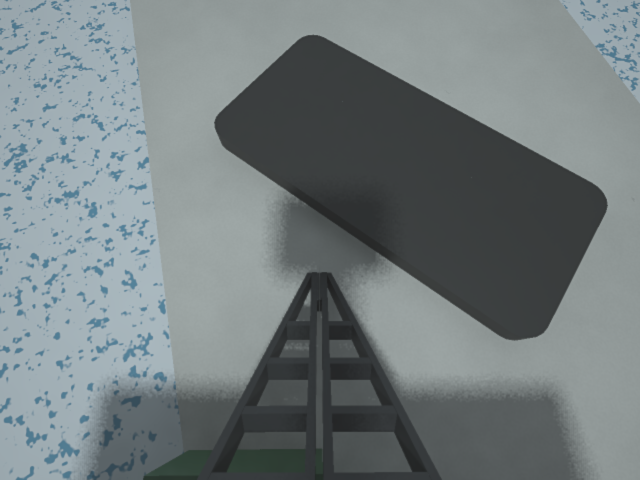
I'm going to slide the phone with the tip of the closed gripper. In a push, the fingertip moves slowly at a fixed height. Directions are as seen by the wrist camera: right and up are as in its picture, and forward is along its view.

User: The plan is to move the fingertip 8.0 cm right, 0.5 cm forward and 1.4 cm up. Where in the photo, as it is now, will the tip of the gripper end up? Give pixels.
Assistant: (538, 239)

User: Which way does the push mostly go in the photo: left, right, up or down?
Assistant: right

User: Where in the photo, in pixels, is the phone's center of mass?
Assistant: (399, 165)

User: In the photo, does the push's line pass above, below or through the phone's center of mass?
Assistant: Below it

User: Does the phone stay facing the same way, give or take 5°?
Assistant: No.

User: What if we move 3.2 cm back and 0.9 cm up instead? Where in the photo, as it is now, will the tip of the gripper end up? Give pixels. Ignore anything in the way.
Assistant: (319, 256)
